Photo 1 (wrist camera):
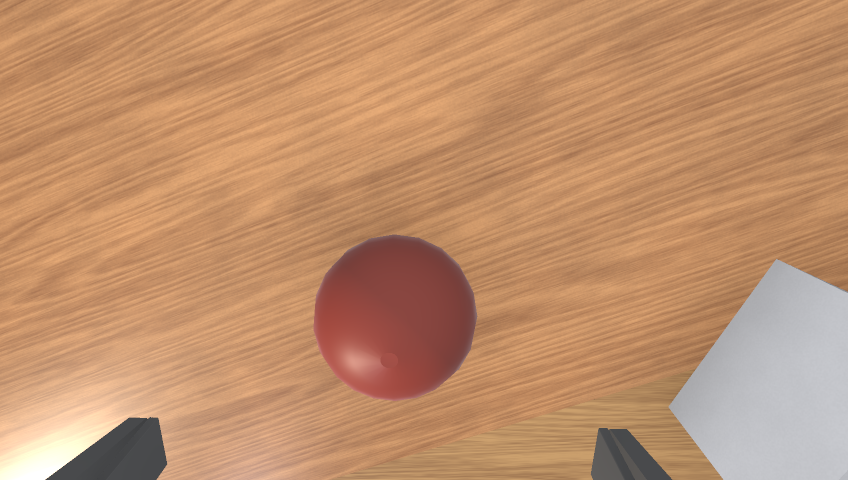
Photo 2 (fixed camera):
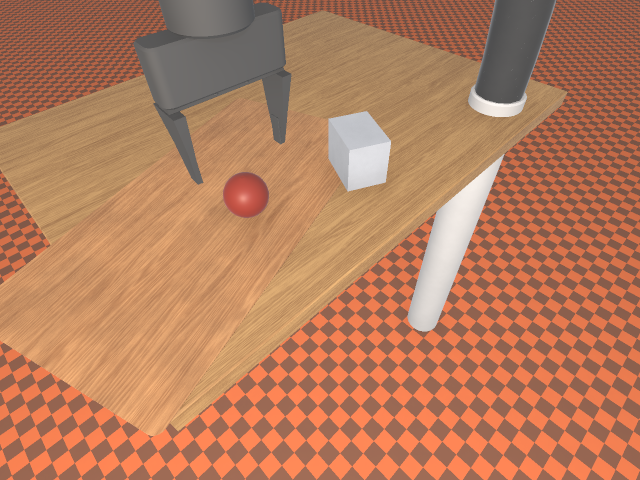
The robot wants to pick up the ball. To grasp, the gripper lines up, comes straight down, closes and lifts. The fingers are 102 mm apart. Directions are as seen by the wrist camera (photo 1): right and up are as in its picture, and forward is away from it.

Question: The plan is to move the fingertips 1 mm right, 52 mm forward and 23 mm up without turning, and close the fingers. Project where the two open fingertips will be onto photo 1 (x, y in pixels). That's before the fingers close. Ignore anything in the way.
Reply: (253, 310) and (542, 316)

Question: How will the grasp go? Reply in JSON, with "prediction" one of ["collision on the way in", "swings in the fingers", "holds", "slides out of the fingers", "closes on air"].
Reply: {"prediction": "holds"}
